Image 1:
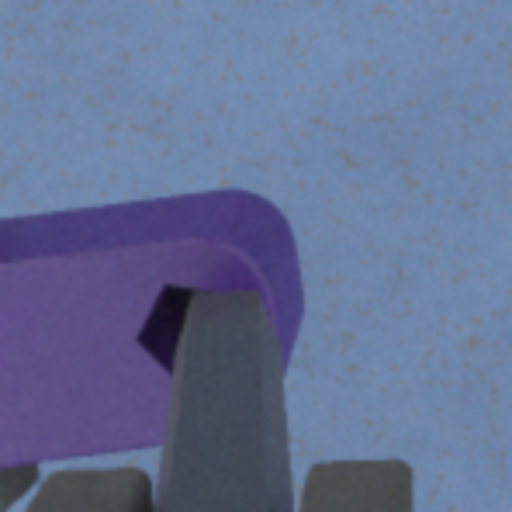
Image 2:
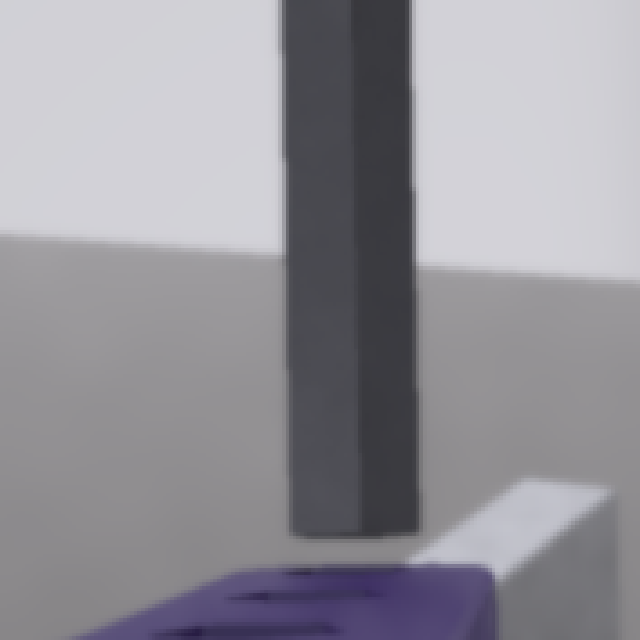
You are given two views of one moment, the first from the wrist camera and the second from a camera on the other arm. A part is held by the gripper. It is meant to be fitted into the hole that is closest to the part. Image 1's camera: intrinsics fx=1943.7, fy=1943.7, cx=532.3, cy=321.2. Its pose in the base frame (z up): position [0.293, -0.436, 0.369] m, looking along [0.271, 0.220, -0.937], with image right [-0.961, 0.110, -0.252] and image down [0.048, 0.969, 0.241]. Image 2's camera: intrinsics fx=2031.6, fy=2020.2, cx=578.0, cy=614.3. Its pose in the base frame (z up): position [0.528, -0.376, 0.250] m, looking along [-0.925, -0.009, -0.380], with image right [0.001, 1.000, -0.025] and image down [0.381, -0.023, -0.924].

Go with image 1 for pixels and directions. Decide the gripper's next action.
Tilt the part's back end 6 deg to the left, pivoting on its tip. Twist it 11 deg clockwise, as seen from its back end. Move the part 4 mm to the left. Then guide it straight in.
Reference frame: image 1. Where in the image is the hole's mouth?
(190, 332)
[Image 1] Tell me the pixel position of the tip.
(228, 335)
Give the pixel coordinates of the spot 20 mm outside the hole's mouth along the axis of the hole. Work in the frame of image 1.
(163, 382)
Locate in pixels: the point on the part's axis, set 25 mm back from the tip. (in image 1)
(225, 396)
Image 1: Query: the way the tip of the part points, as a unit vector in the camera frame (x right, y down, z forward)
[-0.14, -0.21, 0.97]
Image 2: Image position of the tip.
(353, 535)
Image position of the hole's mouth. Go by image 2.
(346, 571)
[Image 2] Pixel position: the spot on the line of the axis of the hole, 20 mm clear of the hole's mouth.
(339, 314)
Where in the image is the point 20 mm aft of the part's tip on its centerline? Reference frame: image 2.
(349, 287)
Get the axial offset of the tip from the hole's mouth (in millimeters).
3
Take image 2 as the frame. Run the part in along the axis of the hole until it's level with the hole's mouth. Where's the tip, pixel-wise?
(354, 567)
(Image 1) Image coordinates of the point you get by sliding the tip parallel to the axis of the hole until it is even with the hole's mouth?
(230, 329)
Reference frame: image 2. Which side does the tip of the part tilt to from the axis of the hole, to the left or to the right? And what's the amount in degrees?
1 deg left
